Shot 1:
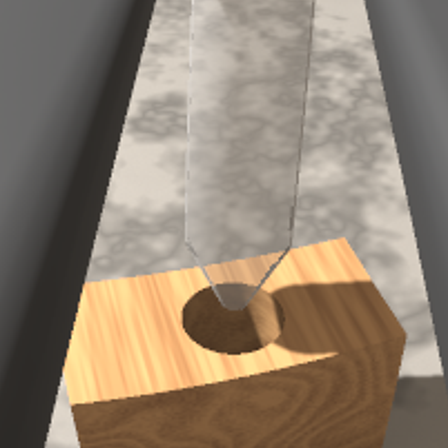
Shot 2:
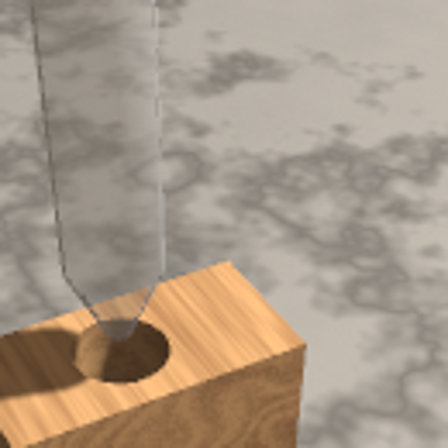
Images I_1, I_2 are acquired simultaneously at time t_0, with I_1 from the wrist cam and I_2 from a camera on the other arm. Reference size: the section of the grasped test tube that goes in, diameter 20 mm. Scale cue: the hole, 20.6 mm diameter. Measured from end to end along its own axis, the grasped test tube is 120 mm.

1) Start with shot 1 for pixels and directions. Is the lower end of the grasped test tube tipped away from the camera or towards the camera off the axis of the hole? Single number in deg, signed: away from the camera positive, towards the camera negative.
-4

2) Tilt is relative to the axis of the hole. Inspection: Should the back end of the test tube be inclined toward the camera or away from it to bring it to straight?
The back end should be inclined 4° toward the camera.

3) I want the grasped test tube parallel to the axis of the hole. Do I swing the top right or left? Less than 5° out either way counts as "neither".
neither

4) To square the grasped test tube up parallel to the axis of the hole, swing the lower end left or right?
Right

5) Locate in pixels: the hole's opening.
(233, 317)

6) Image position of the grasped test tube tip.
(234, 302)

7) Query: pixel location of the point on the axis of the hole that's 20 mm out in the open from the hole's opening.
(233, 251)

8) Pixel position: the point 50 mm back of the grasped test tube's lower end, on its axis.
(247, 94)

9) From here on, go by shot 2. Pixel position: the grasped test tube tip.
(118, 331)

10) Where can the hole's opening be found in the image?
(120, 350)

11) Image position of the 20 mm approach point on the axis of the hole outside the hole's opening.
(117, 272)

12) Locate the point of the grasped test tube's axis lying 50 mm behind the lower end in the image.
(102, 123)

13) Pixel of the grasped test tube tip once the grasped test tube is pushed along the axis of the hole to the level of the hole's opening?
(119, 350)

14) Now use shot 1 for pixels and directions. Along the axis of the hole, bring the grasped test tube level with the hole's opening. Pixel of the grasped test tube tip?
(234, 317)
